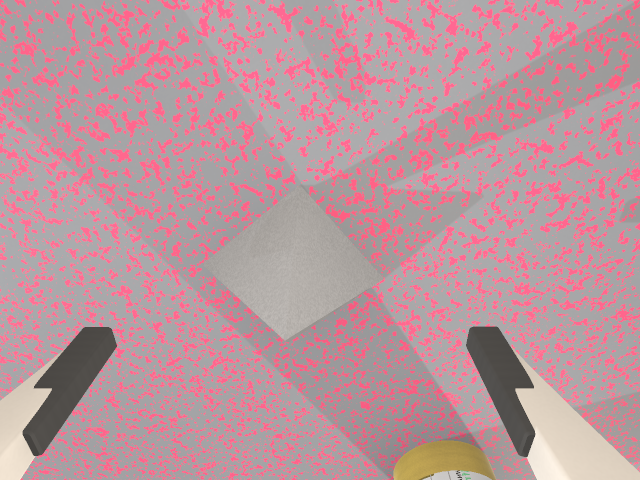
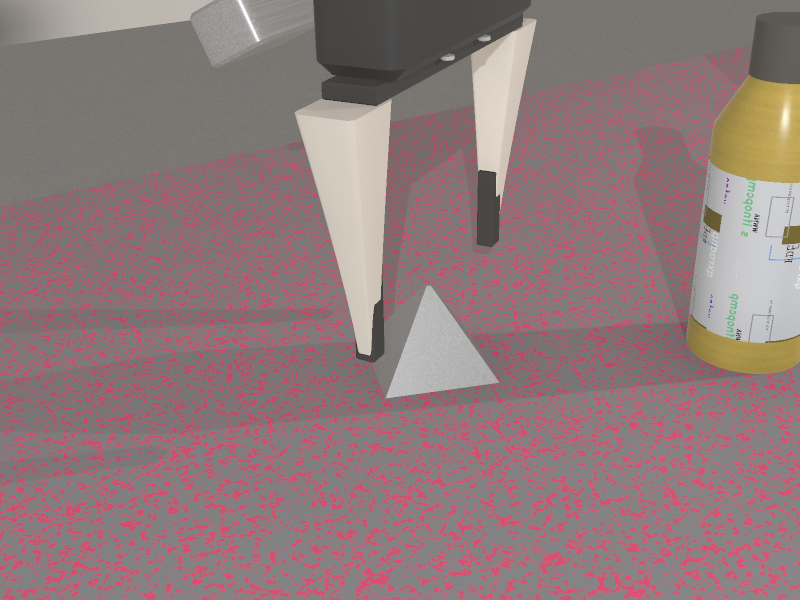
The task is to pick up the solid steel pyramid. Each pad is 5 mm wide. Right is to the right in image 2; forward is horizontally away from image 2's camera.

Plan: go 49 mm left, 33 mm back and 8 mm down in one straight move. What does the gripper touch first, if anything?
Nothing
